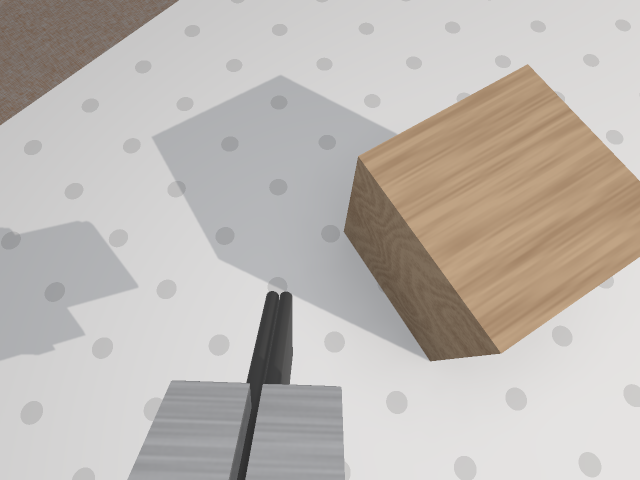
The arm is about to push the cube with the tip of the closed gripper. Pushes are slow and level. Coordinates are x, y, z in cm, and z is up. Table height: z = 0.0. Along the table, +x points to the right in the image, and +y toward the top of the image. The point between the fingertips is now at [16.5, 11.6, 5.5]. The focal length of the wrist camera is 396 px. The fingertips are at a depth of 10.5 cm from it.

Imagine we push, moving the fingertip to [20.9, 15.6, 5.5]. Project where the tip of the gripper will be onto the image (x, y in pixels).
[432, 189]

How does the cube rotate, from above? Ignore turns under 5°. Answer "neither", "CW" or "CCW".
CW

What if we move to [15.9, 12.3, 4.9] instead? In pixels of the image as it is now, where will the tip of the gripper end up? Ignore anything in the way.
[262, 304]

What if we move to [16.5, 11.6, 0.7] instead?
[291, 341]

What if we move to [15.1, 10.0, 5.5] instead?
[222, 393]

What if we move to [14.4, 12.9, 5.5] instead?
[205, 277]

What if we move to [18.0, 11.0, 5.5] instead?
[336, 349]

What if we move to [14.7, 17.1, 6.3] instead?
[222, 129]

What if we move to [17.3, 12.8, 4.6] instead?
[310, 287]

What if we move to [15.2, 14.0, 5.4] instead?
[237, 240]
